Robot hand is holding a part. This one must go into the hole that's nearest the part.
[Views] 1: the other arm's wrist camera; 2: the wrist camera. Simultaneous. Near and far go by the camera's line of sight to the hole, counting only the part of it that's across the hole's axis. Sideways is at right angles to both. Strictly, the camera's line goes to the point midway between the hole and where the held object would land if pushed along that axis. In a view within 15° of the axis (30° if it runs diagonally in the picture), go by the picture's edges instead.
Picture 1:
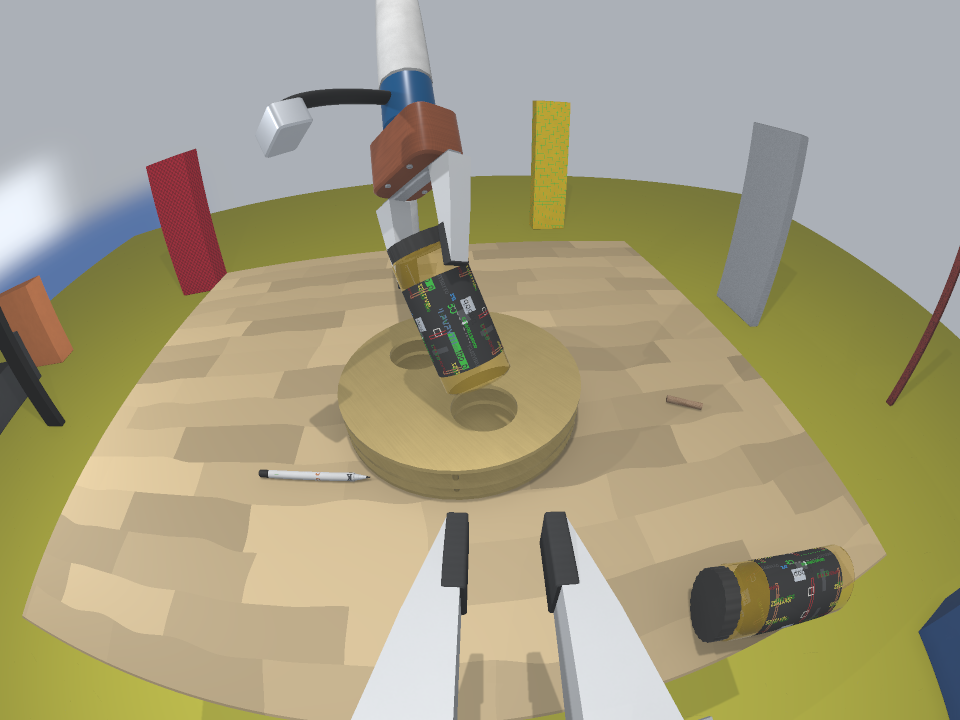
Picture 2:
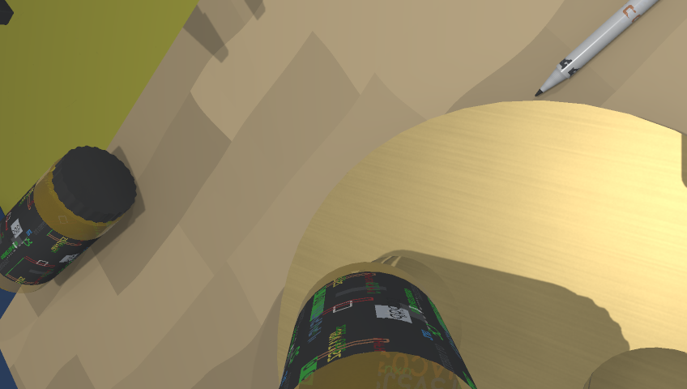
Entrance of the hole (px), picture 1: (484, 406)
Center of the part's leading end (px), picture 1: (478, 380)
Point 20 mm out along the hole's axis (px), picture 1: (483, 389)
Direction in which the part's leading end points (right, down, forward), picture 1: [0.38, 0.90, 0.19]
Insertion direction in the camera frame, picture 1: [0.01, 0.80, 0.61]
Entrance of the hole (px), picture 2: (398, 322)
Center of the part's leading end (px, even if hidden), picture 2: (367, 331)
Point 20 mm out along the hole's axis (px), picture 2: (376, 332)
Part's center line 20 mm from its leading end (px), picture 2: (369, 350)
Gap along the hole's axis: 31.4 mm
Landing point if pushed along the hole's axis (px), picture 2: (403, 314)
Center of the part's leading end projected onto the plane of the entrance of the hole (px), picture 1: (479, 407)
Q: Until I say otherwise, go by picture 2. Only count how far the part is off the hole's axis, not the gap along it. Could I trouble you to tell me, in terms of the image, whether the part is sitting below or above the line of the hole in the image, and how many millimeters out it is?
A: Above, 1.9 mm
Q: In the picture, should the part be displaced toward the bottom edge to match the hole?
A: Yes
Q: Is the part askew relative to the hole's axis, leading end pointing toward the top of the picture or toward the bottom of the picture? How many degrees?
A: 20° up
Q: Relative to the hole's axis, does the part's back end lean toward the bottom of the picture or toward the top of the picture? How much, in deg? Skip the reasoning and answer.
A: 20° down
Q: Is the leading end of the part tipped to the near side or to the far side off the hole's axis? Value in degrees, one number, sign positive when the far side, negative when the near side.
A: 27
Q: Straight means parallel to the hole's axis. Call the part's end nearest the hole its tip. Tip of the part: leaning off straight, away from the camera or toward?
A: Away
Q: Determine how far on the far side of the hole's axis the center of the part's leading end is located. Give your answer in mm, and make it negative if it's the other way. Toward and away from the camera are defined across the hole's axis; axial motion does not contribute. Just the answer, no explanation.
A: -3.7
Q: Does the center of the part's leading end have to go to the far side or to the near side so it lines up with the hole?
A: Far side
